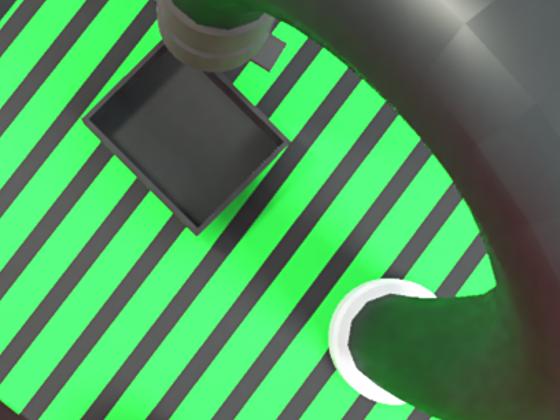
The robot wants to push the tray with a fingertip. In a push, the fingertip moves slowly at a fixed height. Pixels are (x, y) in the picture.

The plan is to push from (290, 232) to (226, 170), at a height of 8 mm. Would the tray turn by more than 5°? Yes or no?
No
